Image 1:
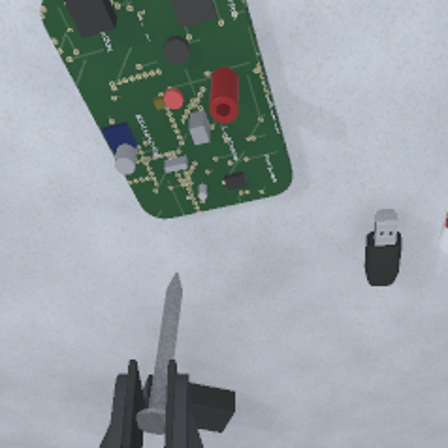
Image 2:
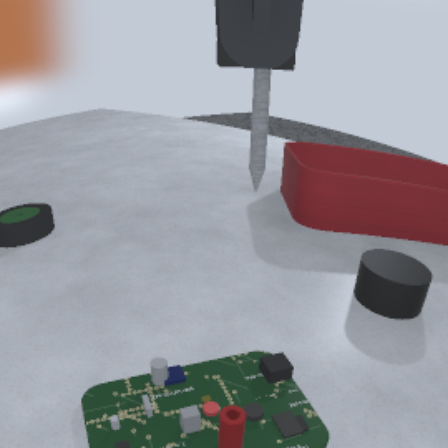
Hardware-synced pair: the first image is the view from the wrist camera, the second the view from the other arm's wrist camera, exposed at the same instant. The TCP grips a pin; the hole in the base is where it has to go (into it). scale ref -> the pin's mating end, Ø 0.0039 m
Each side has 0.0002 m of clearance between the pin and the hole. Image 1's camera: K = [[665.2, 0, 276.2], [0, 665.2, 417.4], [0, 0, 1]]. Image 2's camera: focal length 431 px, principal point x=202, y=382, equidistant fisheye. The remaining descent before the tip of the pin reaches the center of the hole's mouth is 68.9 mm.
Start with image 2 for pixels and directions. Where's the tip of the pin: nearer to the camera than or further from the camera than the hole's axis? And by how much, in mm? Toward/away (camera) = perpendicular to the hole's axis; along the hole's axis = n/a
Further, 10.0 mm

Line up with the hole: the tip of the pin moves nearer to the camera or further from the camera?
Nearer

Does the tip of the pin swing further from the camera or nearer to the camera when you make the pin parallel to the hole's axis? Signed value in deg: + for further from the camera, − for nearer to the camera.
2

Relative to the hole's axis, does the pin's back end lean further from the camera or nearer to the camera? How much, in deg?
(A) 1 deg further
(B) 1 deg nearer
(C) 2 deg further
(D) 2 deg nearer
C
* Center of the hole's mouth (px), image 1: x=223, y=111
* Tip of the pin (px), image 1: x=177, y=272
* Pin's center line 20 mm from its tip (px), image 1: x=168, y=337
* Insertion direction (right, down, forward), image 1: [-0.02, -0.85, 0.53]
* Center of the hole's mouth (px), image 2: x=232, y=414
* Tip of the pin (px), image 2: x=255, y=191
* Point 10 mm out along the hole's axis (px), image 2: x=234, y=391
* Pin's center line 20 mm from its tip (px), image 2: x=260, y=112
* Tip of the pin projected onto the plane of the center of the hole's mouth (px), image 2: x=239, y=392
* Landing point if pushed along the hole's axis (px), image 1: x=190, y=100
